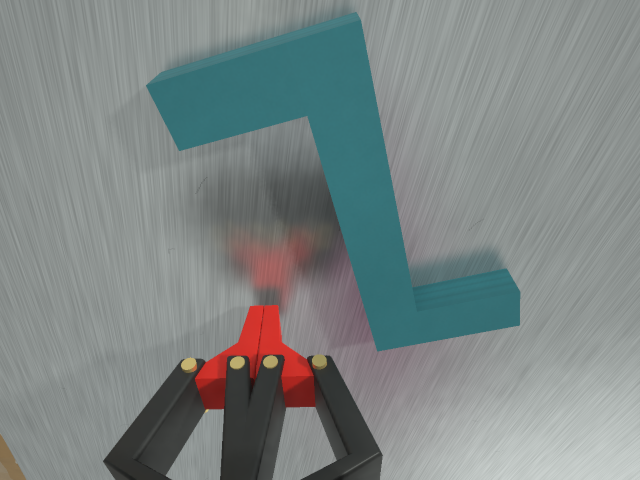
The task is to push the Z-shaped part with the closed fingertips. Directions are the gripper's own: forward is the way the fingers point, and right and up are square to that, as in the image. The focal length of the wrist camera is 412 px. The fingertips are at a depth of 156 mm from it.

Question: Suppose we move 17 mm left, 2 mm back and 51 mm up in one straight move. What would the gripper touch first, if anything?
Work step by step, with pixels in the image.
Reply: Path of the gripper's tip: [266, 321] to [191, 211]
Height above the table: 5 mm to 7 mm
Nothing is in the way.
Answer: Nothing
